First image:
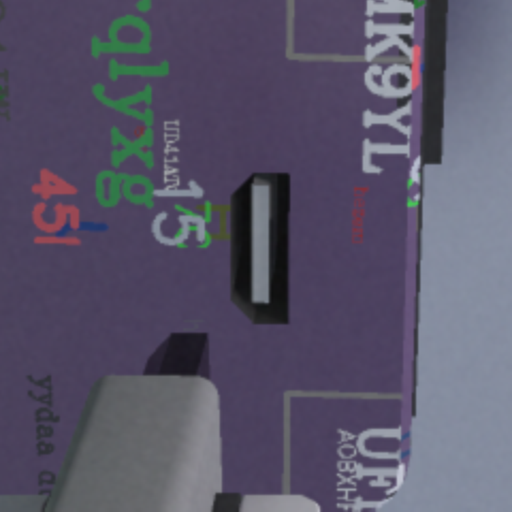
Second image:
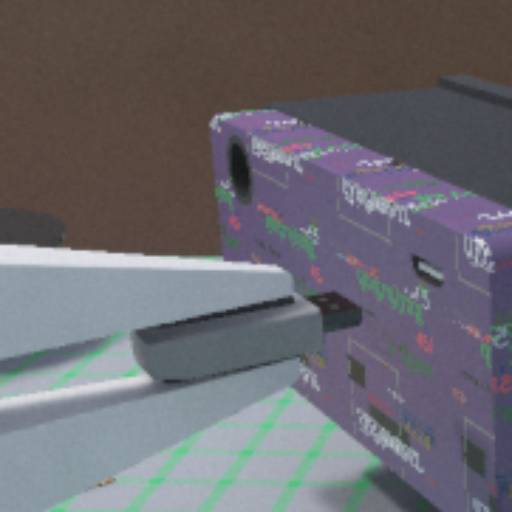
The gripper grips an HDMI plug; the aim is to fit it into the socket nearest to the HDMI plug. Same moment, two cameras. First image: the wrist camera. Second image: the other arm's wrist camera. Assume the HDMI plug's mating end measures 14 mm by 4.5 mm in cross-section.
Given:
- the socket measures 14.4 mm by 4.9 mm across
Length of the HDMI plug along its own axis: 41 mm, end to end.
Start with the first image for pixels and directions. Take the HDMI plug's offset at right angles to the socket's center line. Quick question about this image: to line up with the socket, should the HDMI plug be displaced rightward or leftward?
It should be displaced rightward.
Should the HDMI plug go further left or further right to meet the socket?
right
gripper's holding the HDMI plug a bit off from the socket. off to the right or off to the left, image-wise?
to the left
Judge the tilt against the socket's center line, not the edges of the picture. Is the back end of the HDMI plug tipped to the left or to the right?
left
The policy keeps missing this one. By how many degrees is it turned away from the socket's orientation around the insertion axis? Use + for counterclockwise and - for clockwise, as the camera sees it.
1.9°
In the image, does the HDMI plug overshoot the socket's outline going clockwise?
No.
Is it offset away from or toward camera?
Away
